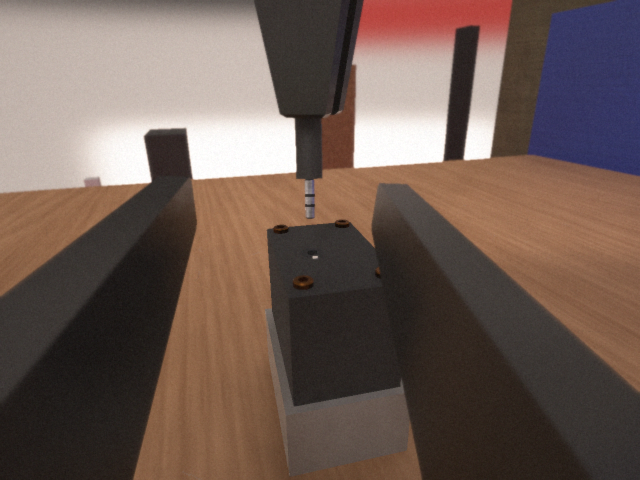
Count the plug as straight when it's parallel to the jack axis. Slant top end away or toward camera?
toward
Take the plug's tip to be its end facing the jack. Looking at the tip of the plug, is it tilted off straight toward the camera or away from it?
Toward
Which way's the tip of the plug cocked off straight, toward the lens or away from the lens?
Toward
